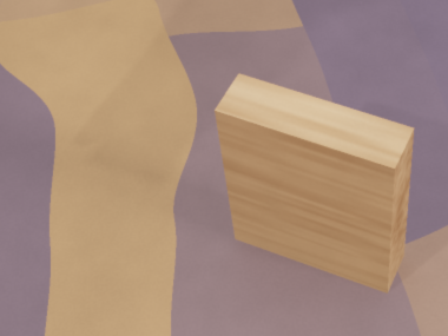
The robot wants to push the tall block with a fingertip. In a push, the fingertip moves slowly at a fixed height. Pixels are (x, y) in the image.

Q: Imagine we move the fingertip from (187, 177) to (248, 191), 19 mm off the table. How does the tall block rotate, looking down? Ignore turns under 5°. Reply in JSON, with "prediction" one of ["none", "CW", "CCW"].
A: {"prediction": "none"}
